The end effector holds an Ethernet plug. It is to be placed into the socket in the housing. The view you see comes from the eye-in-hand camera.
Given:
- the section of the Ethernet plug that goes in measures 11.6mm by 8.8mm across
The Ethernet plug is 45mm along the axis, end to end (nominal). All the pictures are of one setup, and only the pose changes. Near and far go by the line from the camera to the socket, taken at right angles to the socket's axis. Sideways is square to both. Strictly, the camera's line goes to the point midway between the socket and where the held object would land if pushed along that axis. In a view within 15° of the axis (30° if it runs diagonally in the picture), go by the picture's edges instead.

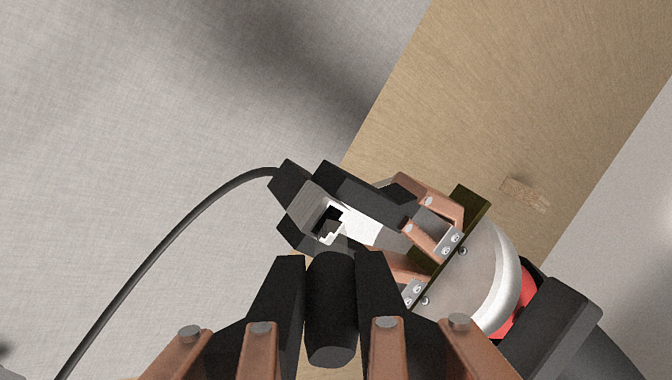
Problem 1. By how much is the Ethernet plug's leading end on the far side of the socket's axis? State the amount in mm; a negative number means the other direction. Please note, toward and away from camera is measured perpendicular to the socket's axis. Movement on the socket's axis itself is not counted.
1.0
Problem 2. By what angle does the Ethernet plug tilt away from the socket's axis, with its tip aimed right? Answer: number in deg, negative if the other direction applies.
29.8
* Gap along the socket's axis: 3.3 mm

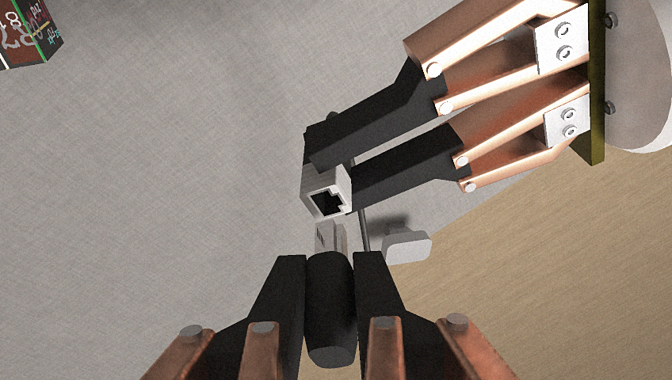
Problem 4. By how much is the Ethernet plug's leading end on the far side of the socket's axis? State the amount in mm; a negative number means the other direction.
3.6
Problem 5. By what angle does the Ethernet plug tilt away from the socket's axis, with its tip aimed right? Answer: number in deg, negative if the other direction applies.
-2.0
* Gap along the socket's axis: 9.5 mm
